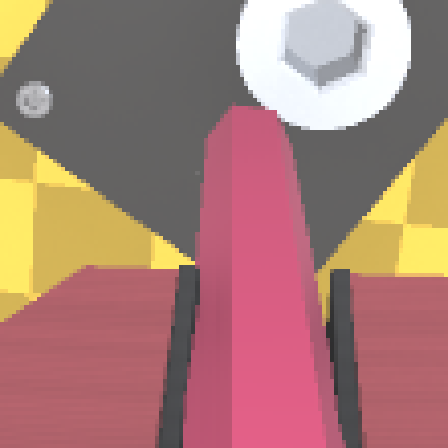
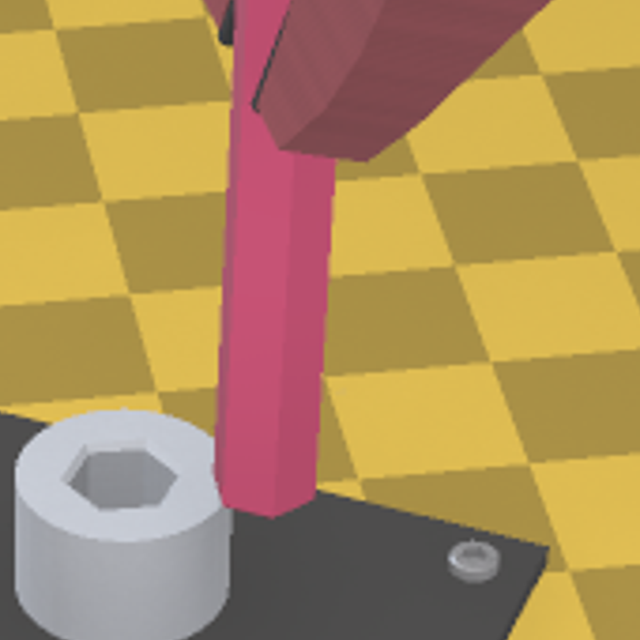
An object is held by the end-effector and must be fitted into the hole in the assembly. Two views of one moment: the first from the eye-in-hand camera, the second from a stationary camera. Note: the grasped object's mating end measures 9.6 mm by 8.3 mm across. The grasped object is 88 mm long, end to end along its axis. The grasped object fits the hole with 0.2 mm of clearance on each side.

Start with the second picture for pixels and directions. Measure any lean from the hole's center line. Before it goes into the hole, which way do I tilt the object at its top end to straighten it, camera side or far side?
Camera side
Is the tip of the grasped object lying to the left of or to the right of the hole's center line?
right
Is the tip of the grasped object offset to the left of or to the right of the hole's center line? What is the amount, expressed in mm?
12.6 mm right
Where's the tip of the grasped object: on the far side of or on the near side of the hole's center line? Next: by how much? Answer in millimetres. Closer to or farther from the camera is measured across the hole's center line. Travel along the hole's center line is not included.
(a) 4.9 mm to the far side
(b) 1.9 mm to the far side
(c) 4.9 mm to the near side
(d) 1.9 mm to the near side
c
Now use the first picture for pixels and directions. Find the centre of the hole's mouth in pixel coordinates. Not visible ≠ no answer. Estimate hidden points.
(324, 45)
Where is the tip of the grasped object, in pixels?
(249, 141)
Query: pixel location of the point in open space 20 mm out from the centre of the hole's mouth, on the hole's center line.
(335, 84)
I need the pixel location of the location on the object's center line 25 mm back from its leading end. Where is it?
(253, 226)
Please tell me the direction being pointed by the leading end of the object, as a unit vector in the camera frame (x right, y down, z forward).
[-0.05, -0.32, 0.95]
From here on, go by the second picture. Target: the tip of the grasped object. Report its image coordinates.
(263, 491)
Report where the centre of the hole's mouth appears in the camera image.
(123, 474)
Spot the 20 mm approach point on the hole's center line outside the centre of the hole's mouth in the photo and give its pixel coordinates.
(126, 292)
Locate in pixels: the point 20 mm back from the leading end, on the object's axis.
(274, 302)
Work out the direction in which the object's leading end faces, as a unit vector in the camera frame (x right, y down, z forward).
[-0.01, 0.79, 0.61]
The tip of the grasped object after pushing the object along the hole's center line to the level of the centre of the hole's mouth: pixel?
(262, 510)
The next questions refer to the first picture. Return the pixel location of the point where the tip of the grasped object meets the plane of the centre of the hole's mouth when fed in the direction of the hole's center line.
(249, 136)
